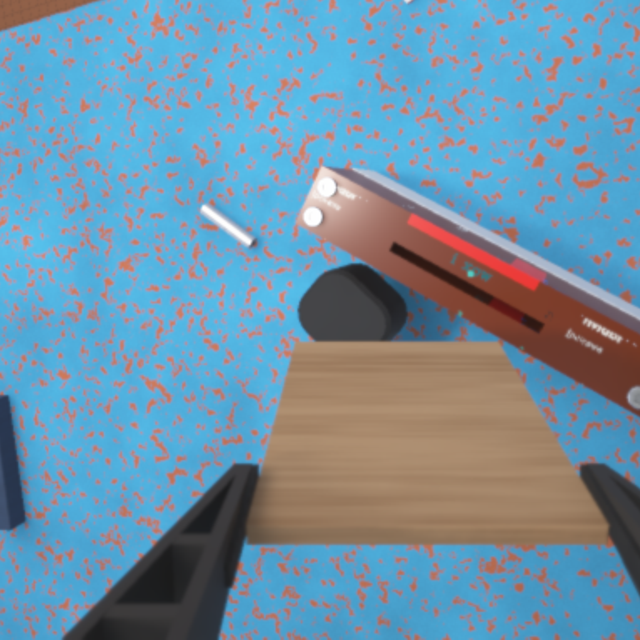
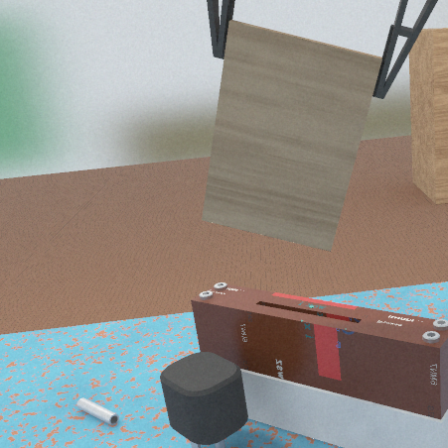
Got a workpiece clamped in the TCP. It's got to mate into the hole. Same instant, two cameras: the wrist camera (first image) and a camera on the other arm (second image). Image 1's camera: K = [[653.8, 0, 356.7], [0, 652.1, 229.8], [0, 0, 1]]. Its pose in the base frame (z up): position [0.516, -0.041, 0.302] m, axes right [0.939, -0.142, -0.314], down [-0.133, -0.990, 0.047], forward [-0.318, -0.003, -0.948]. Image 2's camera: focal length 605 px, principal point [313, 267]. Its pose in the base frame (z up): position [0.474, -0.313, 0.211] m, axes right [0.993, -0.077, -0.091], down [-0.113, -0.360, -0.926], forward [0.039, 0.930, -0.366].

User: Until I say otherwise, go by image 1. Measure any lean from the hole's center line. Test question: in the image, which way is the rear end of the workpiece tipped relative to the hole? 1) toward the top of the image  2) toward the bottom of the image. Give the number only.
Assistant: 2

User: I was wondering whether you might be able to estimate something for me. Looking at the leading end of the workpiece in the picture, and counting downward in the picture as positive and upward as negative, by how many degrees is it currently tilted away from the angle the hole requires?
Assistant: -8°

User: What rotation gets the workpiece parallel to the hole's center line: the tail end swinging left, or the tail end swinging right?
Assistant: left
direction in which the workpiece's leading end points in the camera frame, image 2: [-0.21, 0.84, 0.50]
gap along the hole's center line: 42 mm
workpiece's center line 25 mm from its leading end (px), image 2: [278, 179]
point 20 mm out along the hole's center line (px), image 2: [301, 270]
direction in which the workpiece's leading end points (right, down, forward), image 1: [0.00, -0.19, 0.98]

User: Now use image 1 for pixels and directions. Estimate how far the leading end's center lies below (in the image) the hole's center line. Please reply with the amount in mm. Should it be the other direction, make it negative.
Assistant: +12

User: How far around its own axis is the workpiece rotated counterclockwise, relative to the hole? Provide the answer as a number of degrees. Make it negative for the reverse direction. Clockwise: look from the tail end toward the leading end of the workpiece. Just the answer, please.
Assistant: +26
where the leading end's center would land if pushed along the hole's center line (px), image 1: [429, 319]
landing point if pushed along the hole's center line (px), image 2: [278, 324]

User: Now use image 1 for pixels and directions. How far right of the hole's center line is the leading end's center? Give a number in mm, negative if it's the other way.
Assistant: -11
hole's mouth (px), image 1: [464, 286]
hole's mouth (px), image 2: [306, 311]
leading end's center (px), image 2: [266, 234]
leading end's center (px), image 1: [396, 347]
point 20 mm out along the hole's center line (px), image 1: [453, 295]
